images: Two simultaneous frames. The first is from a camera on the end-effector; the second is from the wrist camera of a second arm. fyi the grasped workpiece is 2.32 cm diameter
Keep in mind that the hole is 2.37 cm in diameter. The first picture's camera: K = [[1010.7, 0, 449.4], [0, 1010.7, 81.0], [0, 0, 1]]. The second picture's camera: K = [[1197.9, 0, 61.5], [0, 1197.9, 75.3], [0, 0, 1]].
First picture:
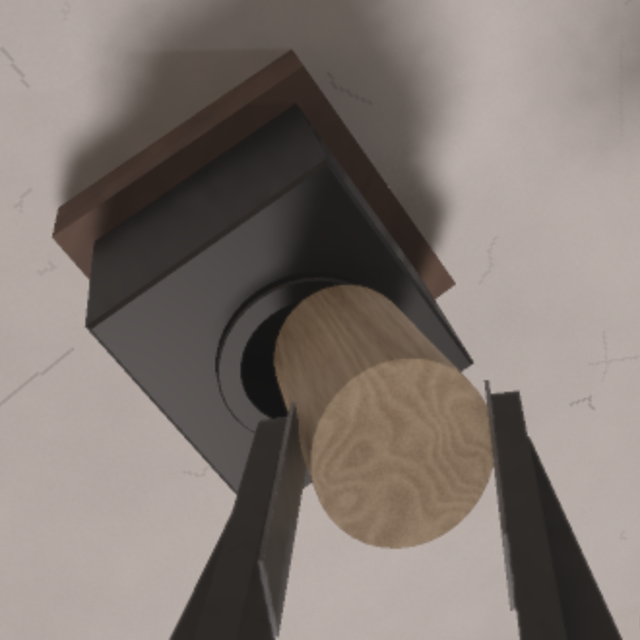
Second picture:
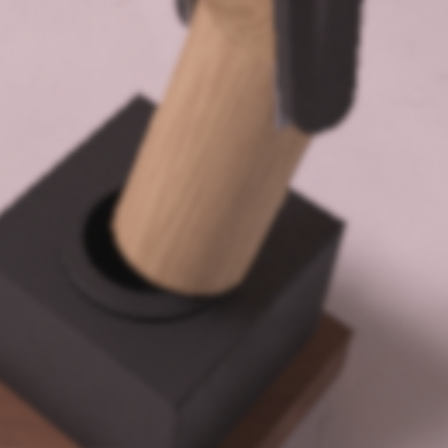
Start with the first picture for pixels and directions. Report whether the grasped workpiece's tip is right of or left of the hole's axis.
Right
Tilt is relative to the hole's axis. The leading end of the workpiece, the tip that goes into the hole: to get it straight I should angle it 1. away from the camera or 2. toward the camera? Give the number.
2
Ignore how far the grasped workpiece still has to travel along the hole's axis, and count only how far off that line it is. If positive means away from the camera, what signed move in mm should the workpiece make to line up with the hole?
+2.2 mm
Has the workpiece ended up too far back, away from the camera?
No
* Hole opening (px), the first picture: [309, 363]
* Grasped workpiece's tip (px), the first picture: [344, 354]
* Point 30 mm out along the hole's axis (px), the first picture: [342, 465]
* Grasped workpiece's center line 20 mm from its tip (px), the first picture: [365, 388]
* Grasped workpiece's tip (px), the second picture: [183, 237]
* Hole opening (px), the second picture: [150, 237]
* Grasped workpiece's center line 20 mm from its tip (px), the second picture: [220, 153]
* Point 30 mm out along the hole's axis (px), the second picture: [160, 120]
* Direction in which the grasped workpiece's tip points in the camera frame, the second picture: [-0.23, 0.74, 0.64]
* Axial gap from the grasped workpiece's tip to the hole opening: 5.2 mm
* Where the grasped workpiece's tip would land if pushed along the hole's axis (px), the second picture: [180, 255]
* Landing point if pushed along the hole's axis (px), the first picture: [338, 339]
